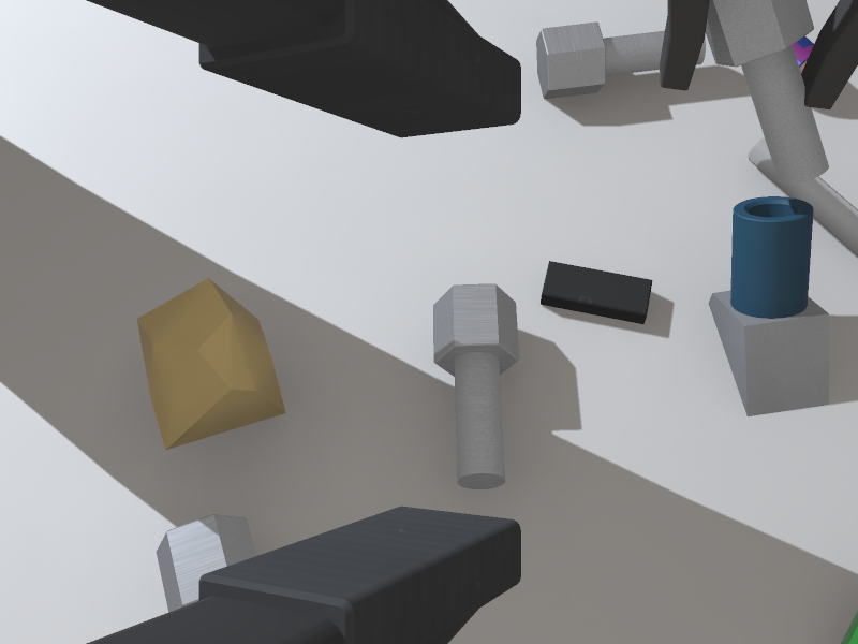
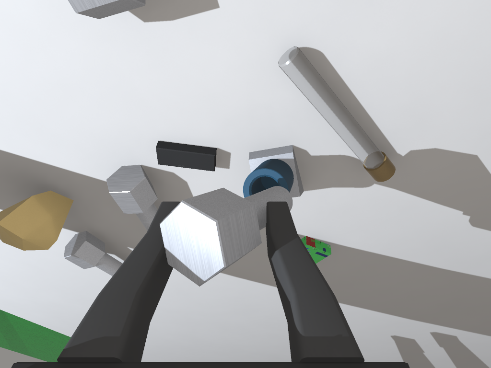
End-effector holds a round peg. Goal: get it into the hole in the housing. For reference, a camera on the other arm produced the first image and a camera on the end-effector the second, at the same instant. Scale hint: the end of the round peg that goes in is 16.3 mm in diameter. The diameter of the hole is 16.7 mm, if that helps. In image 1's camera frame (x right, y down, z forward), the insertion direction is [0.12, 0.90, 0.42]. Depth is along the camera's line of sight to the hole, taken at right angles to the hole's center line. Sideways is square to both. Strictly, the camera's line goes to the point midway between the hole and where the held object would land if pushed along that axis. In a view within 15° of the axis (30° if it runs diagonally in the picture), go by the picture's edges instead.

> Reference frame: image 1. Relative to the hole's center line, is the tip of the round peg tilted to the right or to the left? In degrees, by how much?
Right, 18 degrees
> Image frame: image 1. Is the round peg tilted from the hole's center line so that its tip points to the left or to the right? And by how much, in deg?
Right, 18 degrees
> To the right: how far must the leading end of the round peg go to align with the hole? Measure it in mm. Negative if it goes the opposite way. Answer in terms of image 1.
-9.3
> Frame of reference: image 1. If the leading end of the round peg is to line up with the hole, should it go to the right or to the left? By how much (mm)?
Left, 9.3 mm
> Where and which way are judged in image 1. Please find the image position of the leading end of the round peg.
[803, 173]
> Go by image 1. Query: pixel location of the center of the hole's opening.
[772, 208]
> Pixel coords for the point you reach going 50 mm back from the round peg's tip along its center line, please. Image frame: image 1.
[759, 33]
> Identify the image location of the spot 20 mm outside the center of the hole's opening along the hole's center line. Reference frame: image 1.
[775, 151]
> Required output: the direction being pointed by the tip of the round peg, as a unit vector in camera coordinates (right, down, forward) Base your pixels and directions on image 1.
[0.42, 0.85, 0.33]
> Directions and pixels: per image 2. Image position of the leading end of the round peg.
[278, 201]
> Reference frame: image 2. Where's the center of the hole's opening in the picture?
[265, 191]
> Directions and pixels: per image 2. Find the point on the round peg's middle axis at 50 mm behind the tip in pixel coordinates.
[224, 227]
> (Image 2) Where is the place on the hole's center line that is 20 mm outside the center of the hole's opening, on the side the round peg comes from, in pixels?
[258, 200]
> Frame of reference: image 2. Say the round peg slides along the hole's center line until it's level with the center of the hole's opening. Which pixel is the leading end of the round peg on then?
[281, 195]
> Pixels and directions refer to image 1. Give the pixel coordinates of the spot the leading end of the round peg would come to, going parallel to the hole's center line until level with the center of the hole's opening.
[801, 207]
